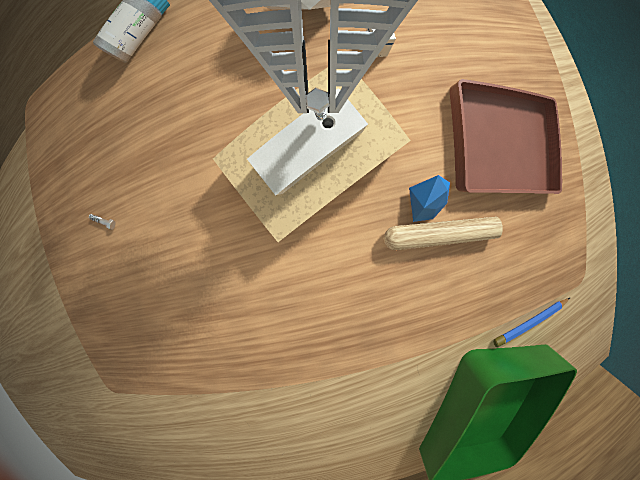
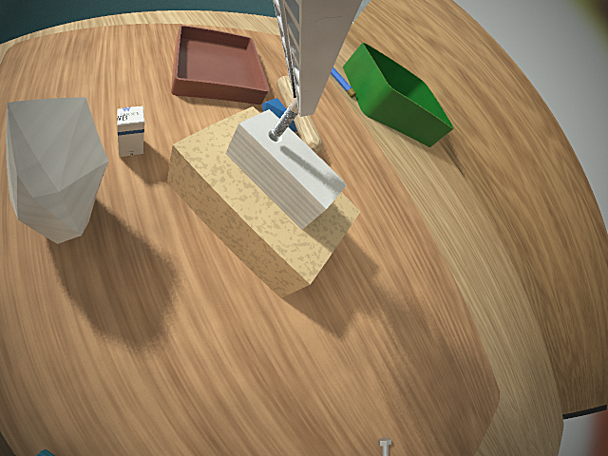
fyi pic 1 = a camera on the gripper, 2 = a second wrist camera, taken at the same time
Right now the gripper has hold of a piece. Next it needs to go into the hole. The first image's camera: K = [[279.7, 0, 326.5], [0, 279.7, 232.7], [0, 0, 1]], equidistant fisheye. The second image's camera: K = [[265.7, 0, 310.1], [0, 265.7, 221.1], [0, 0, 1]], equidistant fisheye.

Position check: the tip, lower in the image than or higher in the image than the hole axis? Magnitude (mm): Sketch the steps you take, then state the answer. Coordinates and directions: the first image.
Tip at x=321, y=115, hole at x=327, y=122
Gap along the axis ≈ 6.2 mm
Pushed straight in, it lands at x=321, y=117
Its miss has a component of 4.8 px toward the top of the picture
Scale that way ≈ 1.69 px/mm
Offset = 4.8 / 1.69 = 2.8 mm
=> higher, 2.8 mm
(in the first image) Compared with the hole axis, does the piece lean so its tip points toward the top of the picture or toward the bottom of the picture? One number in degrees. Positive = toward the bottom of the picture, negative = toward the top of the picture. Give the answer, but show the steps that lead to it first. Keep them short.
Tip at x=321, y=115
30 mm back along its center line: x=318, y=102
If it were straight, that would be at x=319, y=99
The difference has a component of 3.0 px toward the bottom of the picture
At about 2.12 px/mm, that's 3.0 / 2.12 = 1.4 mm
Its rear end leans asin(1.4 / 30) = 3° that way, so its tip points toward the top of the picture
=> -3
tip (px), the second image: x=276, y=132
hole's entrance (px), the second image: x=275, y=136
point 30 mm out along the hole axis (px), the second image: x=300, y=97
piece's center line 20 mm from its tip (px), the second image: x=295, y=107
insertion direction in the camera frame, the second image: [-0.50, 0.43, 0.75]
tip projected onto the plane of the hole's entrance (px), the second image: x=271, y=140
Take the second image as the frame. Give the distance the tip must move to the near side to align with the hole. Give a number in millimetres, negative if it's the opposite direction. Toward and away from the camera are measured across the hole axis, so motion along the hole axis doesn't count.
-4.6
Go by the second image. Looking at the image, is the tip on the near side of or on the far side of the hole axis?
near side
